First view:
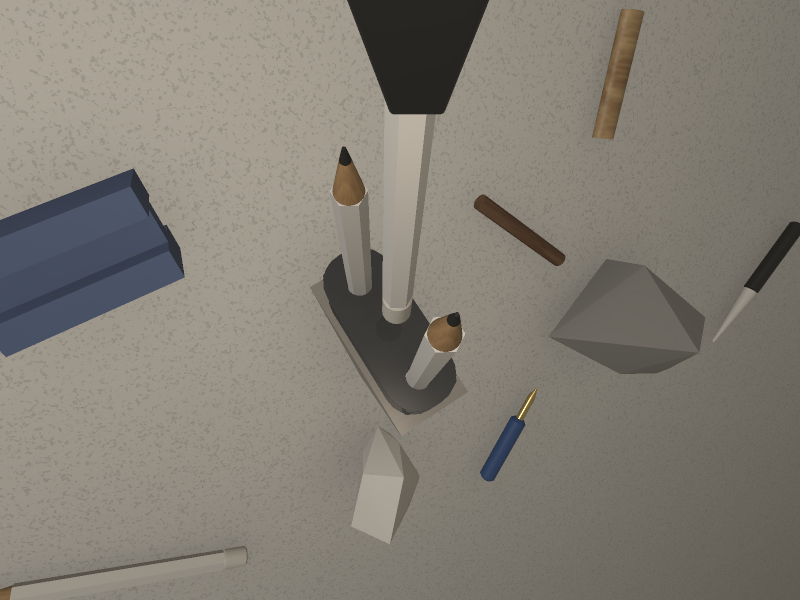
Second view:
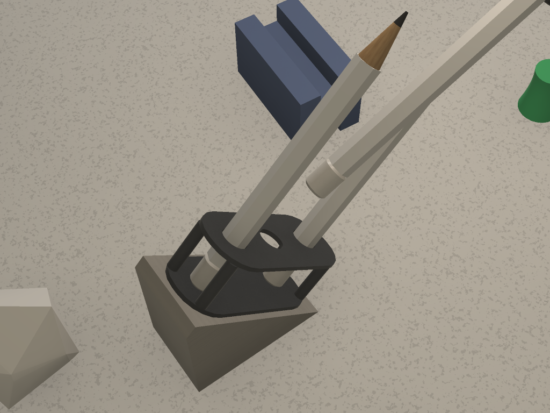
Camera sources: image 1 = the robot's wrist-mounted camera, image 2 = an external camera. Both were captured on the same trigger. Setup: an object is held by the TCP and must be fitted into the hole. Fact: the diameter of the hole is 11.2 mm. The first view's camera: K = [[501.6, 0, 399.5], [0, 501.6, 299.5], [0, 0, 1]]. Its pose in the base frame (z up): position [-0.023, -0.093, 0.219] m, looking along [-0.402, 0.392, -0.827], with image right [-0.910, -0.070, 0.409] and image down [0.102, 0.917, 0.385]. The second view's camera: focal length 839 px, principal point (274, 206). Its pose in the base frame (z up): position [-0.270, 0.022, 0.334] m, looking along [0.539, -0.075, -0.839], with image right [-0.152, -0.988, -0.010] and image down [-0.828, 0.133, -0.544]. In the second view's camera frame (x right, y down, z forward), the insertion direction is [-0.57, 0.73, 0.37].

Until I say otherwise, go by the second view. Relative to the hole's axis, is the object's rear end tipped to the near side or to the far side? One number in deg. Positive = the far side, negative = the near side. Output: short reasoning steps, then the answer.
If it were straight, the object would be seen about 71° from end-on
It's seen about 77° from end-on
Its rear end leans 77 - 71 = 6° to the far side, so its leading end points to the near side
So: 6
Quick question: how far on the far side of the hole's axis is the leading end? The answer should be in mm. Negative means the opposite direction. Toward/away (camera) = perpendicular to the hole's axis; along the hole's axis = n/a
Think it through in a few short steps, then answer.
The second view: leading end at (313, 189), hole at (271, 238)
The first view: leading end at (396, 312), hole at (388, 328)
Let g be the gap along the axis, d the offset away from the second view's camera, and s the offset to the right in the second view
s ≈ 1.1 mm
In the second view it looks 24.5 mm out along the axis: 0.92 g + 0.4 d = 24.5
In the first view it looks 2.2 mm across the axis (right is positive): -0.9 d + 0.43 s = 2.2
Solving: g = 27.5 mm, d = -1.9 mm
So: -1.9
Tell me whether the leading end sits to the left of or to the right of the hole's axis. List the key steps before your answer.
Leading end at (313, 189), hole at (271, 238)
Gap along the axis ≈ 27.7 mm
Pushed straight in, it lands at (272, 242)
Its miss has a component of 2.8 px right
Scale that way ≈ 2.54 px/mm
Offset = 2.8 / 2.54 = 1.1 mm
So: Right
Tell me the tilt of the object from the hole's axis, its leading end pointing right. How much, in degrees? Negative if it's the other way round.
-10
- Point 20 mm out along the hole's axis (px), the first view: (389, 316)
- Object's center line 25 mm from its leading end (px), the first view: (398, 278)
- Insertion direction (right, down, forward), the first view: [-0.04, 0.27, 0.96]
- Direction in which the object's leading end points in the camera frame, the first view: [-0.04, 0.45, 0.89]
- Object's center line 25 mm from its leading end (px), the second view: (362, 145)
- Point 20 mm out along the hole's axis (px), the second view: (300, 201)
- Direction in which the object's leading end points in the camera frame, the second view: [-0.71, 0.65, 0.28]
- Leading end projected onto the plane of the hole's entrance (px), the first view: (394, 328)
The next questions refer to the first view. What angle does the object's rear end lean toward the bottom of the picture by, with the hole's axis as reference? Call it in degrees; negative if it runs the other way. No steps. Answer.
-11
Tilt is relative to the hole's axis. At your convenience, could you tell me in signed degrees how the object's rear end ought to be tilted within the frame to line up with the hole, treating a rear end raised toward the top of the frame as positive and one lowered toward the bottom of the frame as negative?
-11°
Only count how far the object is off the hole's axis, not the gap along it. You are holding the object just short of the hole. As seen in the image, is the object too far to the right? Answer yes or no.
Yes
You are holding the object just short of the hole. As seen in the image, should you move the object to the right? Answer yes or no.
No
